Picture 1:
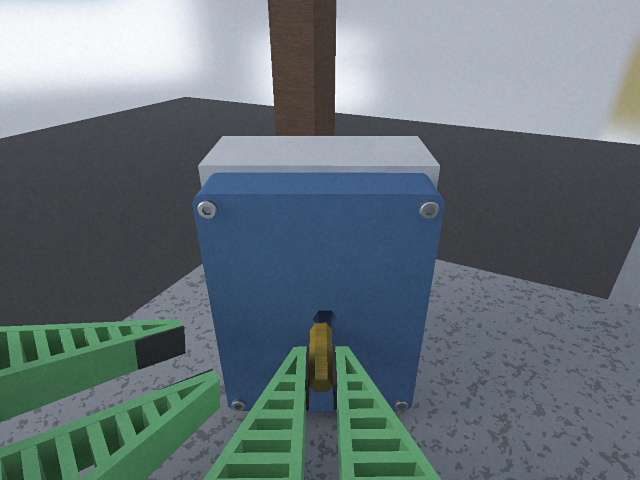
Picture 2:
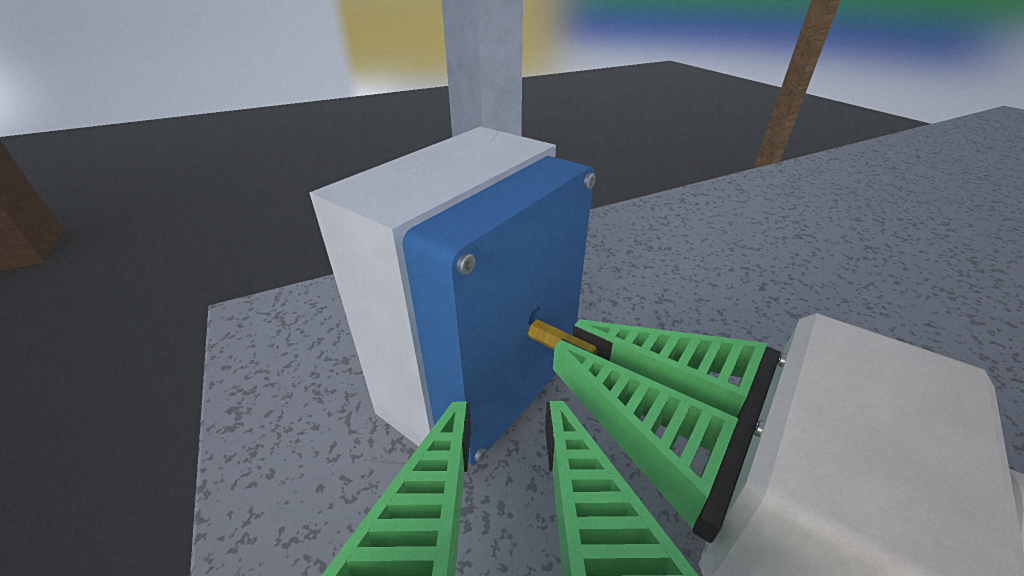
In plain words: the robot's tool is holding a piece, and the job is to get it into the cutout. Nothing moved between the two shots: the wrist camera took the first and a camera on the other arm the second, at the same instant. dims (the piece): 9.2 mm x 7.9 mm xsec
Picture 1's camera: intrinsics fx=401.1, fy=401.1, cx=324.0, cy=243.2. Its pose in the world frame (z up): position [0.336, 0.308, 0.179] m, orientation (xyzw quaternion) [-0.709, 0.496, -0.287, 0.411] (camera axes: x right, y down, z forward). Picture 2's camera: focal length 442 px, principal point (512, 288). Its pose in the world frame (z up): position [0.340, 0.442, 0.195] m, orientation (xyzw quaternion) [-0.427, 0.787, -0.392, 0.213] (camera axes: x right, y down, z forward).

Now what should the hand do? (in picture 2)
Shift the piece 5.0 mm toward the top of the picture and 2.6 mm to the near side. Then slide it straight in.
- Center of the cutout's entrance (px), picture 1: (325, 319)
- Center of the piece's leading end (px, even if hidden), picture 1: (320, 329)
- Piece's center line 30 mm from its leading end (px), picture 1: (321, 385)
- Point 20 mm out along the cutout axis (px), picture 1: (325, 354)
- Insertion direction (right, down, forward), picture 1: [0.00, -0.50, 0.87]
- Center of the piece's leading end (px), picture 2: (532, 328)
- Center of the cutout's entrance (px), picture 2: (534, 316)
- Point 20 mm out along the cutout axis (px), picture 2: (574, 335)
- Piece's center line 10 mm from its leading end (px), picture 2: (551, 337)
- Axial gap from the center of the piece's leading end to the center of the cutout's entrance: 0.2 mm
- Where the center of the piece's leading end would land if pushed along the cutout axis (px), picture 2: (532, 328)
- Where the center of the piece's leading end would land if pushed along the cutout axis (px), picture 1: (320, 328)
